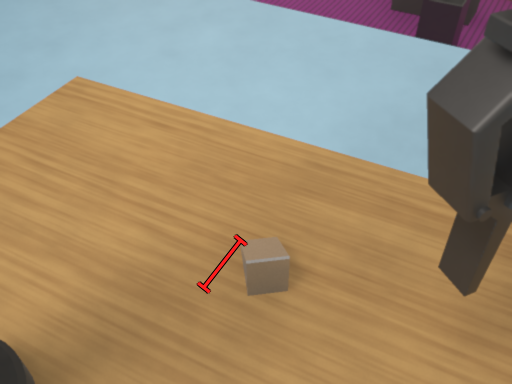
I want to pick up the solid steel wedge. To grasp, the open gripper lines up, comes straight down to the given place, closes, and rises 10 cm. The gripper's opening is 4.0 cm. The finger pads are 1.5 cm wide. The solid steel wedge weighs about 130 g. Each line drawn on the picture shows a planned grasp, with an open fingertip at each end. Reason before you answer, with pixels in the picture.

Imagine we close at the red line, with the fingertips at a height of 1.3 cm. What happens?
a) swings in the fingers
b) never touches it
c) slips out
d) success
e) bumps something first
Open fingertips: (203, 287) and (240, 240)
Way in: clear.
The fingers overlap it by 0.5 cm from their tips.
They meet a corner or a slope.
That's too steep for friction to hold.
Answer: c
